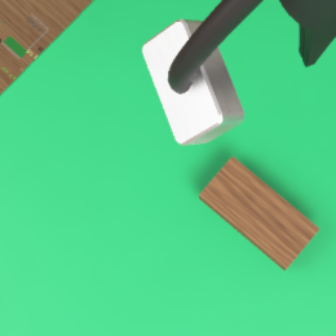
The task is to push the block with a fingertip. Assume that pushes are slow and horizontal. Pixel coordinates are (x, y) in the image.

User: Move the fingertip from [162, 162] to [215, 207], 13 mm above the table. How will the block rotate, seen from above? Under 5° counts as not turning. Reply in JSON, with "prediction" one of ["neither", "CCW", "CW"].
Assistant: {"prediction": "CCW"}
